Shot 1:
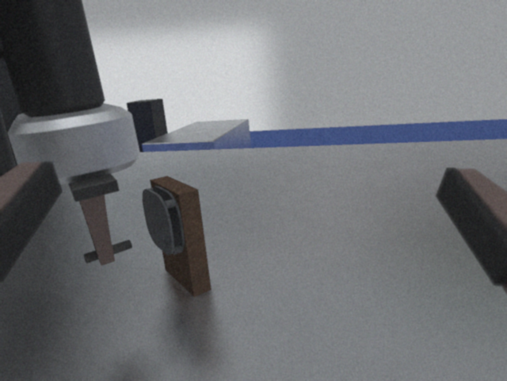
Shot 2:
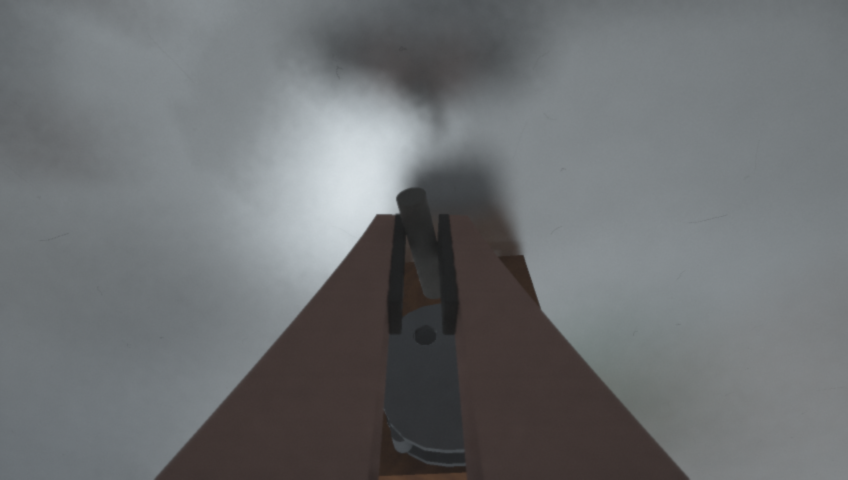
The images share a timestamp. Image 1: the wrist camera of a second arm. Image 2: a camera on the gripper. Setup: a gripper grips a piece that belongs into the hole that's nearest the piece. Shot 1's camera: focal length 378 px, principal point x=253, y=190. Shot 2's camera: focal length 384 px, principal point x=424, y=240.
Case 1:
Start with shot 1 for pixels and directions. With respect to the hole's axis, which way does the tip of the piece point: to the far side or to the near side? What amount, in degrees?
Far side, 7°
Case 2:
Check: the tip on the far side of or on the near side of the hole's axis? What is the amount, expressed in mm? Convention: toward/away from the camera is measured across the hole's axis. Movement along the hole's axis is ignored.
Far side, 2.3 mm
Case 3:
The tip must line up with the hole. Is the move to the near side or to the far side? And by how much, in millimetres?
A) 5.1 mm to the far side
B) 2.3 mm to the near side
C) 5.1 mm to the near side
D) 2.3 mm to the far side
B
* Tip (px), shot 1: x=130, y=244
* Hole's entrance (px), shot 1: x=165, y=240
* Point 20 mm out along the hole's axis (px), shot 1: x=137, y=249
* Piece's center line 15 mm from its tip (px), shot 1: x=108, y=251
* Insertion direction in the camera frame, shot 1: [0.81, -0.24, 0.53]
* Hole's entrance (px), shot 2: x=425, y=335
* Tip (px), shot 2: x=435, y=289
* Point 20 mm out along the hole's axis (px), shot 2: x=419, y=288
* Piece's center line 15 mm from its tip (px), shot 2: x=424, y=246
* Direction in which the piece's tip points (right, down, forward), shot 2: [0.19, 0.74, 0.65]
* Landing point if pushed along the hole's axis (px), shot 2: x=439, y=344
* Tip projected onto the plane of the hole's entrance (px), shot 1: x=162, y=233
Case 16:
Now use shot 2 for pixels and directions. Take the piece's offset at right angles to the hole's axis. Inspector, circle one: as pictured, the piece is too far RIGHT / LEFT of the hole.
Right
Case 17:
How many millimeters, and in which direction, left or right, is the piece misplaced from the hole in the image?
4.0 mm, right
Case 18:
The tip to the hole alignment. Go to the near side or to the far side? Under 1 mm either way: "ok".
Far side
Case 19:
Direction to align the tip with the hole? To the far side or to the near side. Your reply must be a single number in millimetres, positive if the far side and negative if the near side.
4.0
